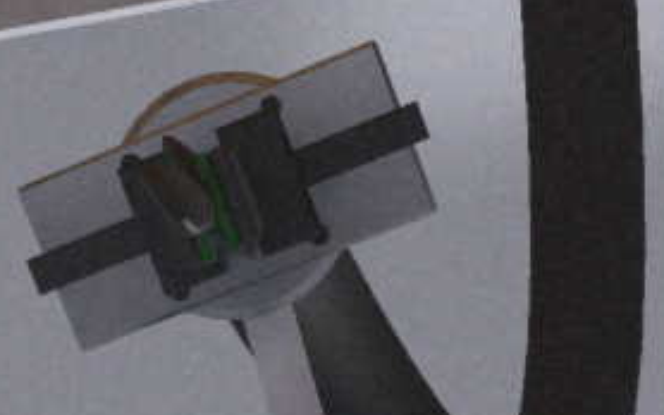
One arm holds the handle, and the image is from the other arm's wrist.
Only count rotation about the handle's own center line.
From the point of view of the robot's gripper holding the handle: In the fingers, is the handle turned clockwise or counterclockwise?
clockwise

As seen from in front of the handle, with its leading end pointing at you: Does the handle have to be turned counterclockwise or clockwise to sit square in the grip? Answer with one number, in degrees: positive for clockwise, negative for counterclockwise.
15

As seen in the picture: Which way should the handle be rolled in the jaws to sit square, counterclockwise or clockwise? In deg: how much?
15 degrees clockwise

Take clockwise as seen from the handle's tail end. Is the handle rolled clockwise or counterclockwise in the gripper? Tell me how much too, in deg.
15 degrees clockwise
